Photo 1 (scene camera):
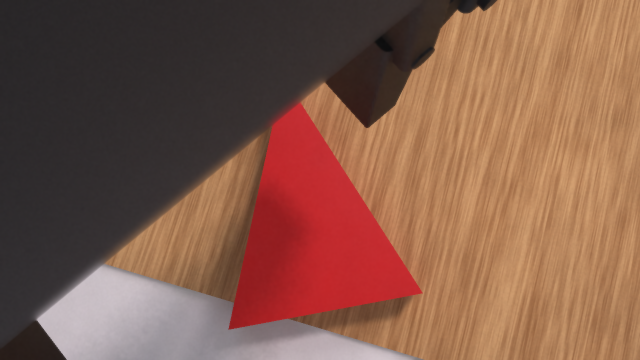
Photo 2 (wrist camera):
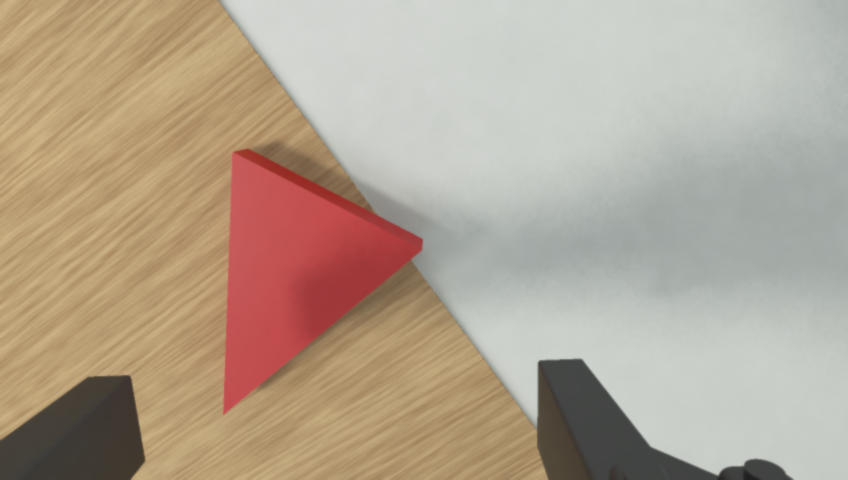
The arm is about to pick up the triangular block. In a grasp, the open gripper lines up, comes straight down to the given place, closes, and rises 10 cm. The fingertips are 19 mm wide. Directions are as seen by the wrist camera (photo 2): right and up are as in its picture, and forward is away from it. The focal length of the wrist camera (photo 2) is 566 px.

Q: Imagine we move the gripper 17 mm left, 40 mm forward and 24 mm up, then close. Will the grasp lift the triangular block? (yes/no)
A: no
